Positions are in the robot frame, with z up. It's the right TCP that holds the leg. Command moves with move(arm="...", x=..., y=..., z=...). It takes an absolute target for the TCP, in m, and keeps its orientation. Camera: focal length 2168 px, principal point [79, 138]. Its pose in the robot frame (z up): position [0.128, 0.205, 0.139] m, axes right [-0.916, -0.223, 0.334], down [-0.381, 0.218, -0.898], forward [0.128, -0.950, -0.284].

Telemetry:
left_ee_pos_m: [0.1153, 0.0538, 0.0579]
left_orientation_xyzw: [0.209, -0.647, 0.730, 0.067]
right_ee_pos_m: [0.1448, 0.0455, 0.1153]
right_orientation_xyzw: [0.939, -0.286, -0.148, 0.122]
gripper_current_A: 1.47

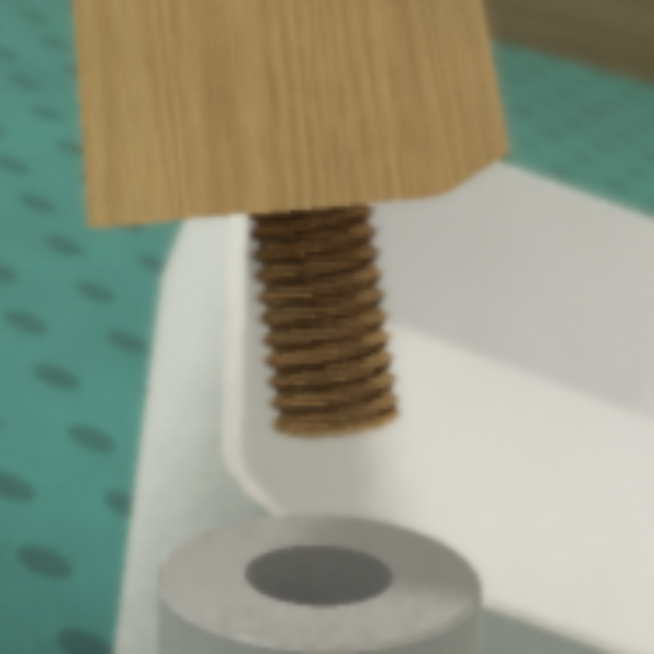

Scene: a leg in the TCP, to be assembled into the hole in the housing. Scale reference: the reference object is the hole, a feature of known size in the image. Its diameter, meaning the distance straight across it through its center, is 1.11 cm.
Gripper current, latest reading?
1.47 A

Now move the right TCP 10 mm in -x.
move(arm="right", x=0.1348, y=0.0455, z=0.1153)

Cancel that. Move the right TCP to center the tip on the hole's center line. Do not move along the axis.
move(arm="right", x=0.1458, y=0.0478, z=0.1149)
